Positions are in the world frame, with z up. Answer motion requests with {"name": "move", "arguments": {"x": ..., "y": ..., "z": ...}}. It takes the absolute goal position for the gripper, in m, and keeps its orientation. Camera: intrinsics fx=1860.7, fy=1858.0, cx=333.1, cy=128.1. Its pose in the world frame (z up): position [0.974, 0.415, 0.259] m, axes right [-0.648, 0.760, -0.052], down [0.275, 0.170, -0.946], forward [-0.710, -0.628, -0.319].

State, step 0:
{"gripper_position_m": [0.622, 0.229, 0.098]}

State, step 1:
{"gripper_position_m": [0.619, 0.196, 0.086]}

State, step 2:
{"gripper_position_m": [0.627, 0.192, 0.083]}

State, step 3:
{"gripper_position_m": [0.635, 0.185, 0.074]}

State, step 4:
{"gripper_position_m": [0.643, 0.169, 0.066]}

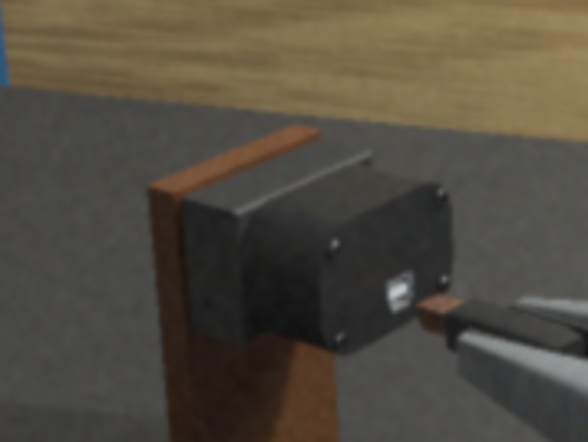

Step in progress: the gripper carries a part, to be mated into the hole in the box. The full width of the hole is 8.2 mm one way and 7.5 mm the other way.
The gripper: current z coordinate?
0.066 m
